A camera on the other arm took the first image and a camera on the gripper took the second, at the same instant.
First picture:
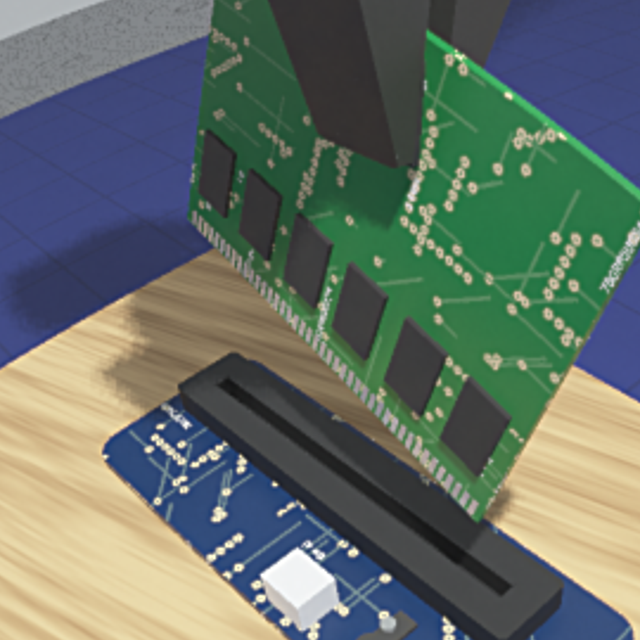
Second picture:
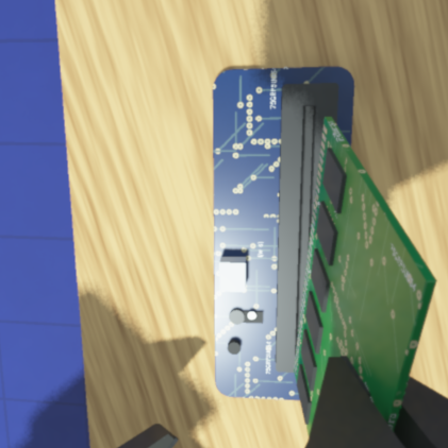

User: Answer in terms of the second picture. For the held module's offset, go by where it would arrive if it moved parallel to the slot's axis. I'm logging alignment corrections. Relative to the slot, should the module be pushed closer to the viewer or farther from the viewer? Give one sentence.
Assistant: It should be pushed farther from the viewer.
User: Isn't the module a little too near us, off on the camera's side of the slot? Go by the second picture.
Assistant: Yes
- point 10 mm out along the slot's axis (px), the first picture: [340, 436]
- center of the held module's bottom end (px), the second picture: [309, 261]
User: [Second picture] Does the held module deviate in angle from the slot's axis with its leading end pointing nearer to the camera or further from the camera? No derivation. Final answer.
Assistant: nearer
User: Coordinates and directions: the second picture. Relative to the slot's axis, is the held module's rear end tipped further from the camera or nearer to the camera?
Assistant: further
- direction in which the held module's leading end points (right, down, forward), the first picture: [-0.24, 0.54, 0.81]
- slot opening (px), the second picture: [304, 238]
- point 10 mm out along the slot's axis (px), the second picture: [307, 246]
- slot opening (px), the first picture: [345, 471]
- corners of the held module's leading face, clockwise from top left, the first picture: [192, 224], [199, 222], [474, 509], [468, 514]
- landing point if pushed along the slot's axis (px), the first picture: [337, 471]
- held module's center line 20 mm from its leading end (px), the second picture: [323, 306]
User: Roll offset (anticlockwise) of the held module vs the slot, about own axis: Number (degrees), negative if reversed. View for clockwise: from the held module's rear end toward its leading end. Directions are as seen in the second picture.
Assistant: -1
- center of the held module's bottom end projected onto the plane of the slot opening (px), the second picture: [301, 235]
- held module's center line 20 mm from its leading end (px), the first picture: [339, 271]
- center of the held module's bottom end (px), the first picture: [319, 351]
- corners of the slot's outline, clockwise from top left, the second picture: [304, 107], [315, 107], [305, 354], [295, 354]
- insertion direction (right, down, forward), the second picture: [0.13, -0.26, 0.96]
